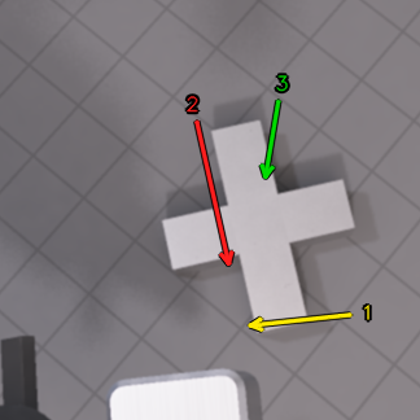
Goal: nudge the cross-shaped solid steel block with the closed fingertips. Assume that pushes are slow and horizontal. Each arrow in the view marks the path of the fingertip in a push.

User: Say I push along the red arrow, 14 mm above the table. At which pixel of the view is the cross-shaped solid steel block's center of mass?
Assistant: (259, 228)

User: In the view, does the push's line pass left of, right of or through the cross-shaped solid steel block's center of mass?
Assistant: Left of it

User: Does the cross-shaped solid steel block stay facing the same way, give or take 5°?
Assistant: No
